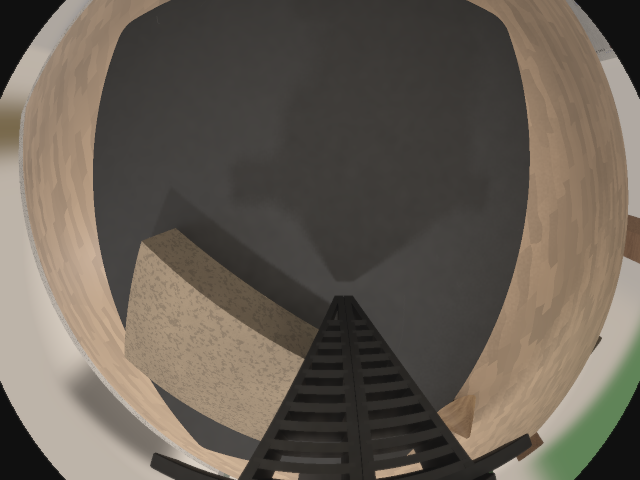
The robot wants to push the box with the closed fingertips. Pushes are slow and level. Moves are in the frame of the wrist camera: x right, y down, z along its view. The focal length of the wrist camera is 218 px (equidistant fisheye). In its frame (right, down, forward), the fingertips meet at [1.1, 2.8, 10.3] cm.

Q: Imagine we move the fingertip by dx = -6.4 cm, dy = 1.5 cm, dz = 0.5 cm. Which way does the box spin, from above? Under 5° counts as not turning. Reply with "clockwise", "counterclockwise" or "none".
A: counterclockwise

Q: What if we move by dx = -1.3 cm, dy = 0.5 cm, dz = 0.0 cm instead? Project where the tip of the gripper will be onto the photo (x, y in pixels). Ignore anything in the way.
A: [316, 309]
